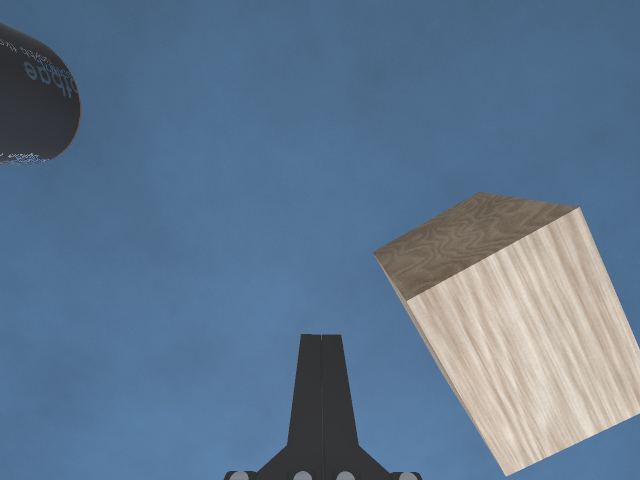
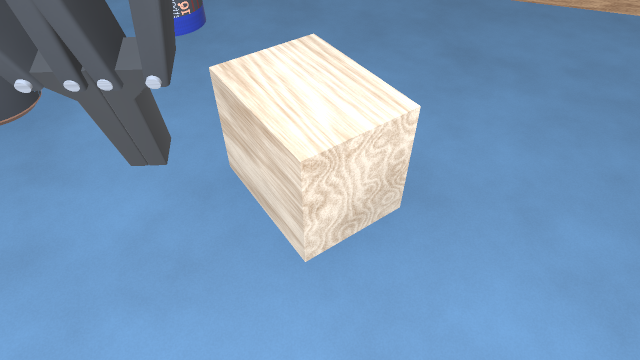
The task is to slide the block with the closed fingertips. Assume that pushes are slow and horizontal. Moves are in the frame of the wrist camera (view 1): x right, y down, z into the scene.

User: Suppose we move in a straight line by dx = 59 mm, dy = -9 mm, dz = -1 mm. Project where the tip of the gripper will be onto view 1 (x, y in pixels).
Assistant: (473, 325)

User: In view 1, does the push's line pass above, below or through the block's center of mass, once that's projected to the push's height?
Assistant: Through it

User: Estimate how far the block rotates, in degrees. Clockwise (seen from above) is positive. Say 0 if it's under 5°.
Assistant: 0

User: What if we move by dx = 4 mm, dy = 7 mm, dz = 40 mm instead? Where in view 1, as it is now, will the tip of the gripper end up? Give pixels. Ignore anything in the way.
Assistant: (329, 336)

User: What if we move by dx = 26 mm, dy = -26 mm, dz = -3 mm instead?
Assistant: (387, 283)
